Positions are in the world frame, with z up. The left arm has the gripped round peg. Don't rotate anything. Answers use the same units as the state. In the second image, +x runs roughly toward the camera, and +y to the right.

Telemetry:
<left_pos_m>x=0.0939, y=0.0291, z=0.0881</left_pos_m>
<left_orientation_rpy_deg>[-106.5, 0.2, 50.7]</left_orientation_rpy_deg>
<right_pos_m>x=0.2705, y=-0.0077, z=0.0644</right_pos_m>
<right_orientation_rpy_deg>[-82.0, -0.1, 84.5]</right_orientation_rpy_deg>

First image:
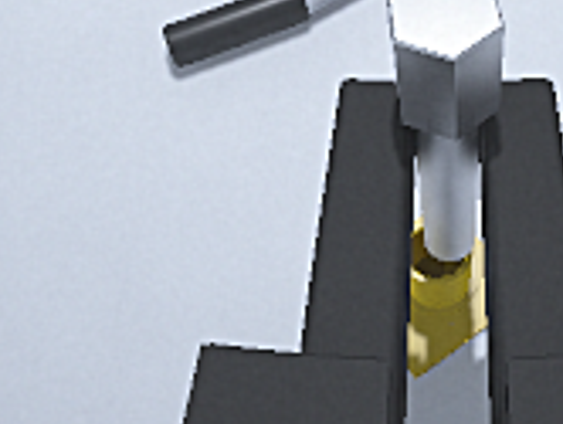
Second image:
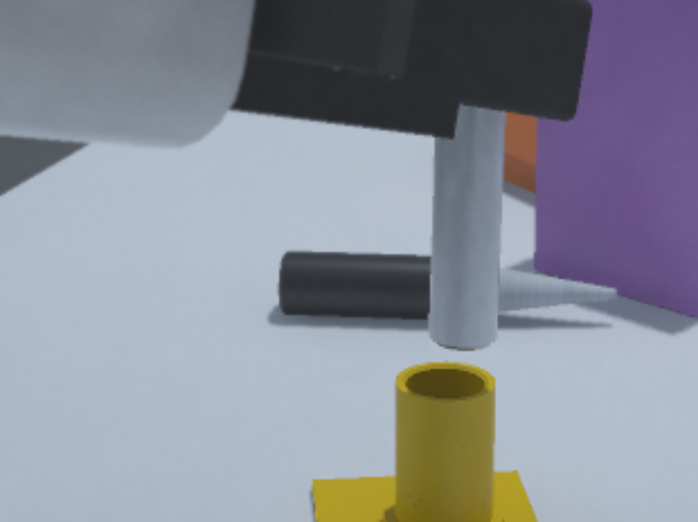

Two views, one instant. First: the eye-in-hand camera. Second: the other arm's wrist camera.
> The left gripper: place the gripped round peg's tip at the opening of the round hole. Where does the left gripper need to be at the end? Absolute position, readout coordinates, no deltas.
x=0.0919, y=0.0264, z=0.0799
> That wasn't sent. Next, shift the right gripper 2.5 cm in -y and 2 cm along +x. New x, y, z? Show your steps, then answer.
Now at x=0.2705, y=-0.0077, z=0.0644
Move by x=0.0200, y=-0.0250, z=0.0000
x: 0.2705 + 0.0200 = 0.2905
y: -0.0077 - 0.0250 = -0.0327
z: 0.0644 + 0.0000 = 0.0644
Final answer: x=0.2905, y=-0.0327, z=0.0644
